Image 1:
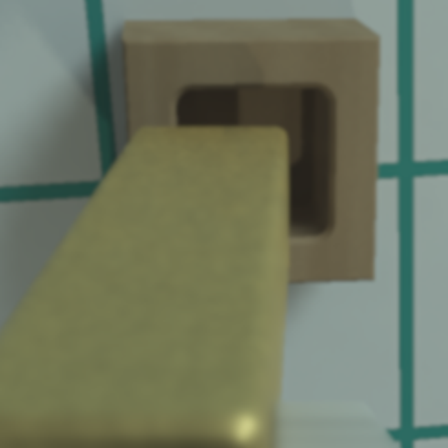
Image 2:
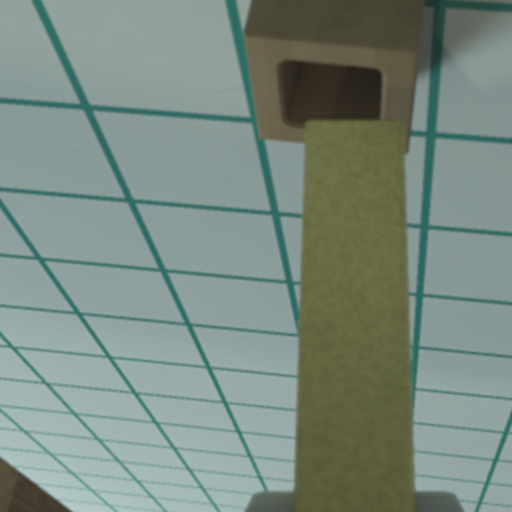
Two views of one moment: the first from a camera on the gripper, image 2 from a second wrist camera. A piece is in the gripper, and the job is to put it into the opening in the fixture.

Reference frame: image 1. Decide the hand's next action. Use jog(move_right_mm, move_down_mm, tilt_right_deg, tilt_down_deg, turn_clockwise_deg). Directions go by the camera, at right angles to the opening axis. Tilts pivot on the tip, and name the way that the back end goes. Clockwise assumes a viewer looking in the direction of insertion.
jog(5.6, -1.3, 7, 0, 0)
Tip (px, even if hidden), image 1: (213, 200)
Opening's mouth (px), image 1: (254, 166)
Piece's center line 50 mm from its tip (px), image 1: (164, 362)
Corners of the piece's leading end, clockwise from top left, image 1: (142, 133), (280, 133), (281, 265), (148, 265)
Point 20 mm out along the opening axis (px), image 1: (270, 208)
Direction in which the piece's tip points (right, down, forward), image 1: [0.00, -0.36, 0.93]
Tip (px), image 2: (354, 145)
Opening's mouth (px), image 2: (331, 99)
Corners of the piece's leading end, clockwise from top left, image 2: (309, 119), (399, 119), (395, 170), (313, 170)
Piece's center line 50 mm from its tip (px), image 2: (354, 416)
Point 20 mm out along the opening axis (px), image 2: (316, 189)
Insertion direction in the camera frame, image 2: [0.12, -0.88, 0.46]
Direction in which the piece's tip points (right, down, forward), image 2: [0.00, -0.89, 0.46]
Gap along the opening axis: 10.8 mm
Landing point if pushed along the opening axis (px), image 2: (361, 97)
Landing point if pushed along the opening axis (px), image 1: (208, 178)
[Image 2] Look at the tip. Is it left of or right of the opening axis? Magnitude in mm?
Right, 5.4 mm
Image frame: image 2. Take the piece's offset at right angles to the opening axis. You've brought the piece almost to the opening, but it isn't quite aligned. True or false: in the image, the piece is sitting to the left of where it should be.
False
